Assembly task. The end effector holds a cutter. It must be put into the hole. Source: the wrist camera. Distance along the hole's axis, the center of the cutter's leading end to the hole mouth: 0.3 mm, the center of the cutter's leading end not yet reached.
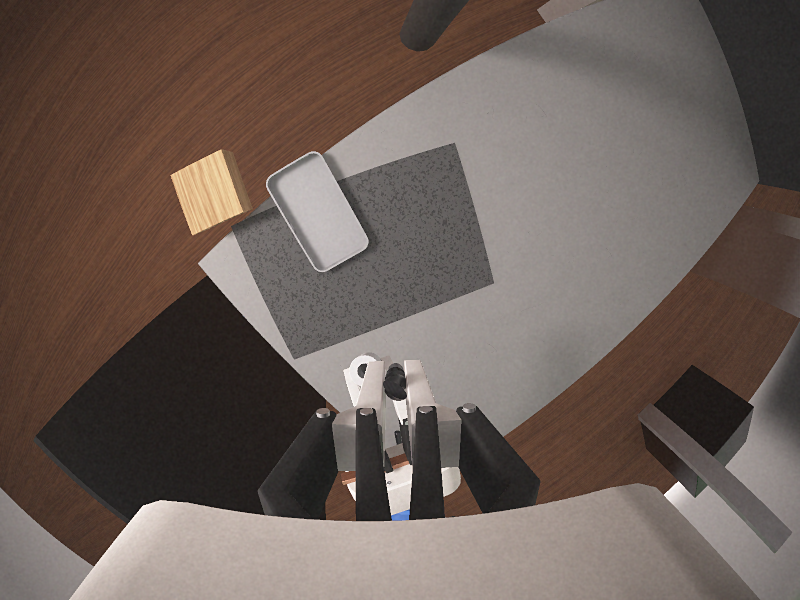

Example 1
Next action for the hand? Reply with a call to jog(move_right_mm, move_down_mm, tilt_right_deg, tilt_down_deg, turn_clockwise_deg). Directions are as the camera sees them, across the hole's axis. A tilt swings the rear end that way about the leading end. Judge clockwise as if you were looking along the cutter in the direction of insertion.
jog(-22.9, 0.6, 1, 2, 0)
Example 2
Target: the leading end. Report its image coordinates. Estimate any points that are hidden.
(395, 370)
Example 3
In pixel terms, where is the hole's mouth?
(365, 371)
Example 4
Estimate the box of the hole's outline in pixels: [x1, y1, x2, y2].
[357, 363, 373, 379]
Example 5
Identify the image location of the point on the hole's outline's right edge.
(373, 371)
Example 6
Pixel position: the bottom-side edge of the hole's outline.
(365, 379)
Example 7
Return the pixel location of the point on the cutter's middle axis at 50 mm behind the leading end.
(395, 376)
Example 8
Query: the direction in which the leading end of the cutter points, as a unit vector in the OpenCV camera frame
[-0.01, 0.14, 0.99]
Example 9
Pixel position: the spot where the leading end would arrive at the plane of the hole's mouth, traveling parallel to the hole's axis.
(395, 370)
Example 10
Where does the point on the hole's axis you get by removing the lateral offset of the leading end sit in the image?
(365, 371)
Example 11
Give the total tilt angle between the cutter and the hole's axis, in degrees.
2 deg
